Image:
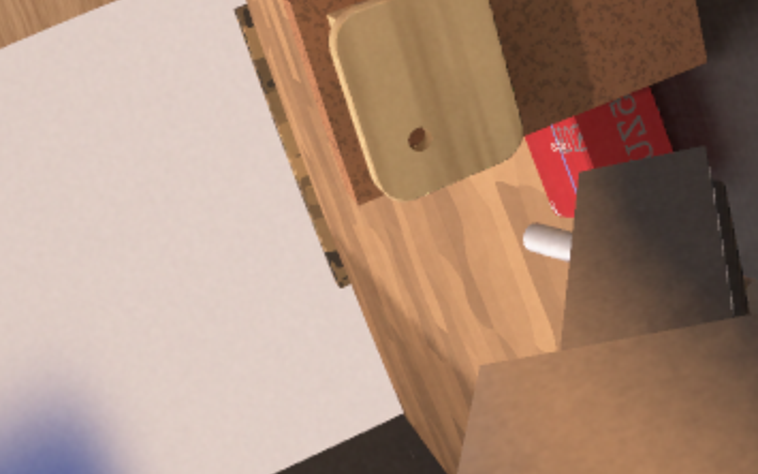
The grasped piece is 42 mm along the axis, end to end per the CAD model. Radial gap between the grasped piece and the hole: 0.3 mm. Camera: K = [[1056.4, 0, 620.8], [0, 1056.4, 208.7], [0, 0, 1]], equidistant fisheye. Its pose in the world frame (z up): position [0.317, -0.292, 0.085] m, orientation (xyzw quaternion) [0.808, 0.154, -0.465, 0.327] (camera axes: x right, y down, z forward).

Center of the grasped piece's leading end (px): x=534, y=236
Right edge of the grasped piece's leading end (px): x=545, y=233
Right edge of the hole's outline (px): x=431, y=137
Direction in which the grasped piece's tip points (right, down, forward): [-0.70, -0.16, 0.70]
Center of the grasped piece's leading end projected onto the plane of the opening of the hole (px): x=416, y=141
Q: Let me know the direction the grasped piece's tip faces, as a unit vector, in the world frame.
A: [-0.91, -0.31, 0.29]
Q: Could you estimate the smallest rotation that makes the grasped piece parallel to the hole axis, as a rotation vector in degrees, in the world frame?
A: [5, -16, -2]
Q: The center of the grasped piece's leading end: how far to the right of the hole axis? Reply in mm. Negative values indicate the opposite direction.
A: -0.7
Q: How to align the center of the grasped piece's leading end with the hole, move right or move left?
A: Right
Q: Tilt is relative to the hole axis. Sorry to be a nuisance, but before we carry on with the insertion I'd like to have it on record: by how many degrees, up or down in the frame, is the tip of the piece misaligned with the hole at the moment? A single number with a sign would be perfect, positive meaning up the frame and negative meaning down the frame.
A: -5.6°
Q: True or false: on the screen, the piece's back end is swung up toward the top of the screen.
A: True
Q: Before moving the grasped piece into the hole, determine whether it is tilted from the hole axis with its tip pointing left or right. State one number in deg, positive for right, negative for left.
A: -15.7
